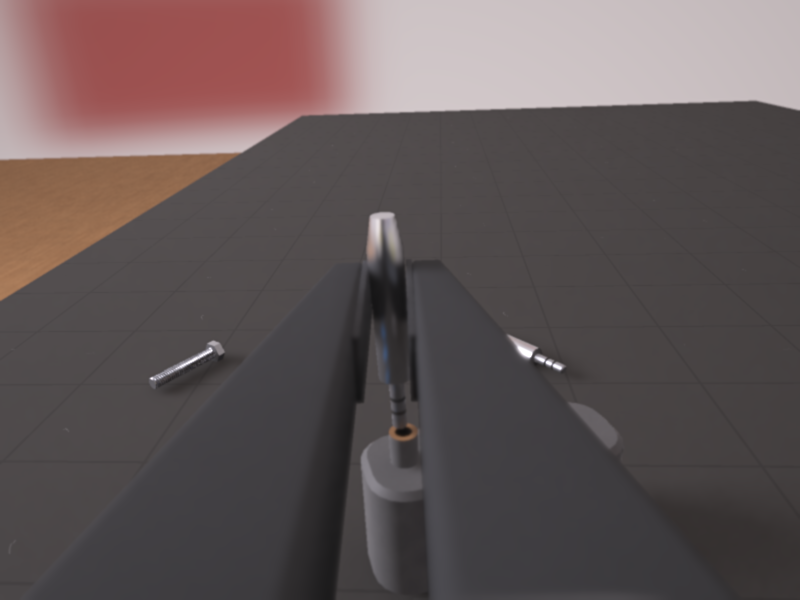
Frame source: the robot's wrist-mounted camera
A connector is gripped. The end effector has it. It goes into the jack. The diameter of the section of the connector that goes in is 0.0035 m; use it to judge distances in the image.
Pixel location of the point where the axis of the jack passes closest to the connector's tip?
(403, 427)
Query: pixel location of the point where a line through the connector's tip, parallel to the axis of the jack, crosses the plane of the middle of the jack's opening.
(400, 429)
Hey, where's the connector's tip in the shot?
(400, 426)
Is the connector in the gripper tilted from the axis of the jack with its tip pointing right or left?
Right
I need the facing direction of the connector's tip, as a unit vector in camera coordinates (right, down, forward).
[0.07, 0.92, 0.40]
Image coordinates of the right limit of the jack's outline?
(412, 431)
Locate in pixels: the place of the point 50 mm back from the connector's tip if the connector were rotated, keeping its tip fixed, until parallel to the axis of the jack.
(391, 226)
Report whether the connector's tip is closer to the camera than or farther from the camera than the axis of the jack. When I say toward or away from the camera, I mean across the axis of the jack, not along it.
Farther
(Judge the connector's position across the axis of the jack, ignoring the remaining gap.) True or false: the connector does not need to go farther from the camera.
True
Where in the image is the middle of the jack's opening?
(403, 431)
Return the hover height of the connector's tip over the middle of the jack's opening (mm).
1.1 mm
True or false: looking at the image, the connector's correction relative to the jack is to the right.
True
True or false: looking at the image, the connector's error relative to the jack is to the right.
False
